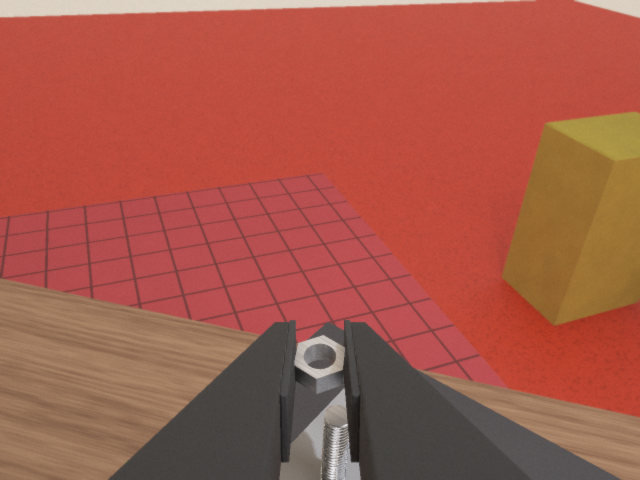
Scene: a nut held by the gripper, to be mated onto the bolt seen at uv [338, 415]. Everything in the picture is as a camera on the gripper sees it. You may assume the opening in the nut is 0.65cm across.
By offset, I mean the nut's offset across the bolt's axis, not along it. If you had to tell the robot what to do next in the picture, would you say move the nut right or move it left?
I'd say move it right.
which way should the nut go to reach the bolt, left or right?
right
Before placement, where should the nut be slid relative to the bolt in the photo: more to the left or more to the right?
It should be slid more to the right.
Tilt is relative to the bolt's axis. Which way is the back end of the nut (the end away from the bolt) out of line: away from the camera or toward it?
Toward it
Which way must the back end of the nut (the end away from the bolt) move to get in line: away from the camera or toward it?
Away from the camera
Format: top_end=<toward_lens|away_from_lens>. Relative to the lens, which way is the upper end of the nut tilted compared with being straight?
top_end=toward_lens
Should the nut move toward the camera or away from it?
toward
